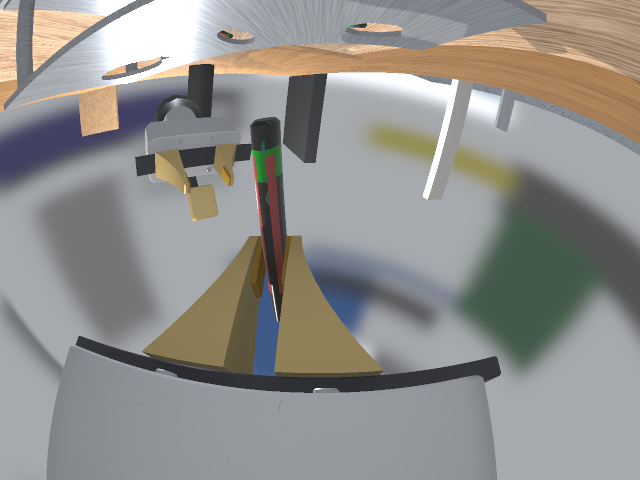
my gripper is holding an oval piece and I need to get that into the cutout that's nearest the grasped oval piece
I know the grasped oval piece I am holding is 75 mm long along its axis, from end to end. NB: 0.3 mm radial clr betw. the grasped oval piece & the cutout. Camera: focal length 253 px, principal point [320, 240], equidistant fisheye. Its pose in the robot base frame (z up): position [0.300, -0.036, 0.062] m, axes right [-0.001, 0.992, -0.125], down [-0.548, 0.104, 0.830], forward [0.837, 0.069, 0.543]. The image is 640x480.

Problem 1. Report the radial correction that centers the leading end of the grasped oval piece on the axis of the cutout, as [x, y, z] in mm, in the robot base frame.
[-4.3, -5.3, 0.8]
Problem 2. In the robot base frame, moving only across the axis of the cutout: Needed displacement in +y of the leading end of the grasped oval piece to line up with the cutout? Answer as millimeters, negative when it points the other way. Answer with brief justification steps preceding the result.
Move right ≈ -6.2 mm, along [0.25, 0.96, -0.15]
Move away from the camera ≈ -2.9 mm, along [0.97, -0.24, 0.04]
y: -6.2 × 0.96 + -2.9 × -0.24 = -5.3 mm
Answer: -5.3
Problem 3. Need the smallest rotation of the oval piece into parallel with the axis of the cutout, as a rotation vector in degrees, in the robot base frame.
[-2, 2, 0]
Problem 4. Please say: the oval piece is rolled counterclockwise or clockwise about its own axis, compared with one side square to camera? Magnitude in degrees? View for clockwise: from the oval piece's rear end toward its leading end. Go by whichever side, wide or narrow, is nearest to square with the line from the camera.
counterclockwise, 12 degrees
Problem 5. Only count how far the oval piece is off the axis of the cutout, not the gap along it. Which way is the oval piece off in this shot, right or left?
It's off to the right.
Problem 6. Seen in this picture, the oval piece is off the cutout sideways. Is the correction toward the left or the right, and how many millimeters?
Toward the left, 6.2 mm
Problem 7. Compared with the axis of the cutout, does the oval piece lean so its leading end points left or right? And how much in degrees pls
right, 2 degrees
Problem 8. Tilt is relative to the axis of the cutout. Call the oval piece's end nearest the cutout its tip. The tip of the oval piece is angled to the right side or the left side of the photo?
It is angled to the right side.
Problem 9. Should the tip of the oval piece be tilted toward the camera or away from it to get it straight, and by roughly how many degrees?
Toward the camera, 2°
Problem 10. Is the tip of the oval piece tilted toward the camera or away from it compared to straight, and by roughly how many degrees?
Away from the camera, 2°
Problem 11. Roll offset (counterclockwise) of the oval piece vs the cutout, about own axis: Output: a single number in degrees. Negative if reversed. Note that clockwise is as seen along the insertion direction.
0
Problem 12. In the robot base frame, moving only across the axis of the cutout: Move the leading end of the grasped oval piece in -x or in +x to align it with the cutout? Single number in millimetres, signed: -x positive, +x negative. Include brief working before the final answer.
Move right ≈ -6.2 mm, along [0.25, 0.96, -0.15]
Move away from the camera ≈ -2.9 mm, along [0.97, -0.24, 0.04]
x: -6.2 × 0.25 + -2.9 × 0.97 = -4.4 mm
Answer: 4.4
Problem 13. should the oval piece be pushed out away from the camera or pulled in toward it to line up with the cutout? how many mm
pulled in toward the camera, 2.9 mm
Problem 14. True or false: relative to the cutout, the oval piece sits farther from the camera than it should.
True
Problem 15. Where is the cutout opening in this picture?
[237, 37]
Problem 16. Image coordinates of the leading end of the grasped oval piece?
[265, 118]
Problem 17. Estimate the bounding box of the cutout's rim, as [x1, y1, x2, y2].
[217, 29, 255, 44]
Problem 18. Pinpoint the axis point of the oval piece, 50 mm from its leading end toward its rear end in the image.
[277, 259]
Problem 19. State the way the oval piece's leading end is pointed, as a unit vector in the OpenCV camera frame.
[0.00, -0.86, -0.52]
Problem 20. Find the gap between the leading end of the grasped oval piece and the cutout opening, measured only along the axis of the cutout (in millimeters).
25.1 mm
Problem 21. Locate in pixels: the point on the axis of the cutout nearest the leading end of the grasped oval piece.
[244, 122]
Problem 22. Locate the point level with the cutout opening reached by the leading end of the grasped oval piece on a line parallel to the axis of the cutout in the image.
[260, 37]
